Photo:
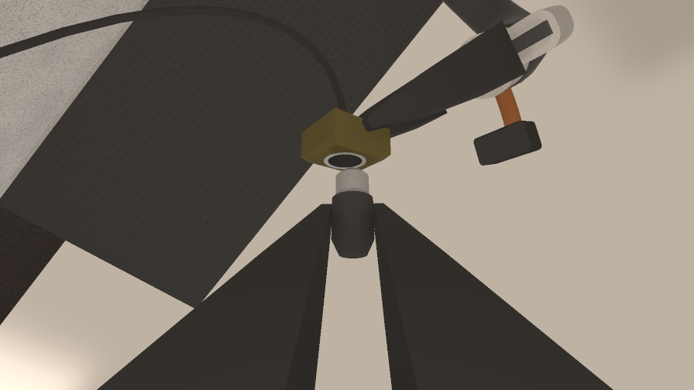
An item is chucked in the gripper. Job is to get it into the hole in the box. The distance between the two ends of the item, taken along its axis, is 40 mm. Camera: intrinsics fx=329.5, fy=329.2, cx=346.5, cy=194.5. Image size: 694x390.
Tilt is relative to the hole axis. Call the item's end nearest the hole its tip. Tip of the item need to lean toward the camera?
Yes
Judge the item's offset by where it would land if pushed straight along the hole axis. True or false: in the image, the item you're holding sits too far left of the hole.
False
